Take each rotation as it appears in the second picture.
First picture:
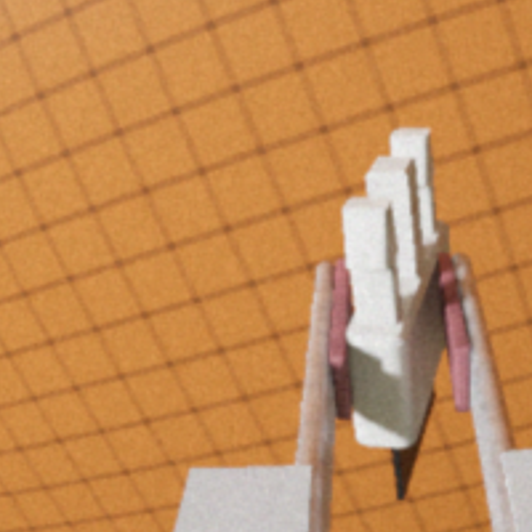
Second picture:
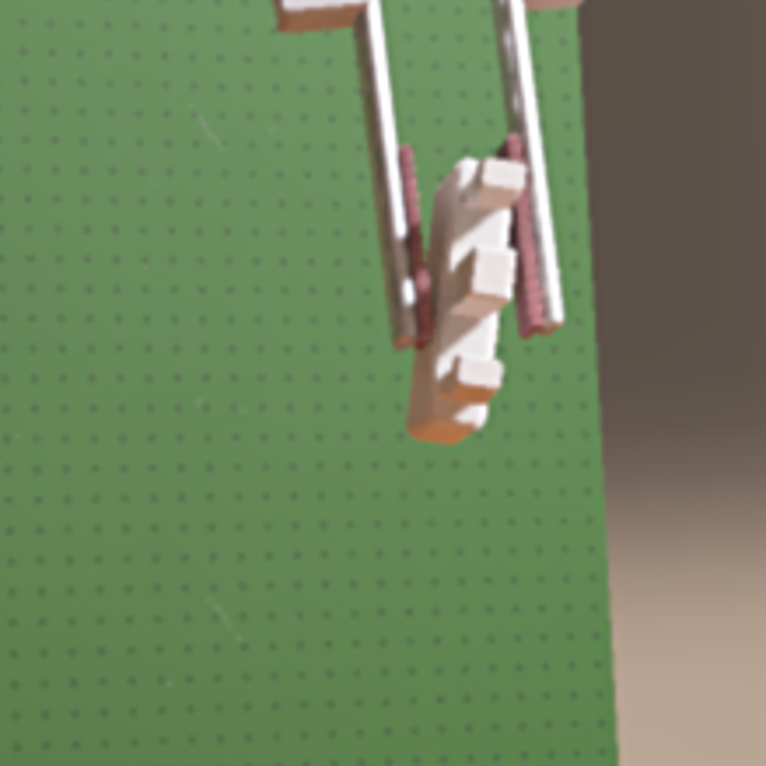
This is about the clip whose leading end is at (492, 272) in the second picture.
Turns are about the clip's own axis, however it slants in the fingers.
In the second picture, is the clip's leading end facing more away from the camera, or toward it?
Toward

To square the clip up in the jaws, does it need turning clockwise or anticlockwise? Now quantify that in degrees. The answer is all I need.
Anticlockwise, 14°
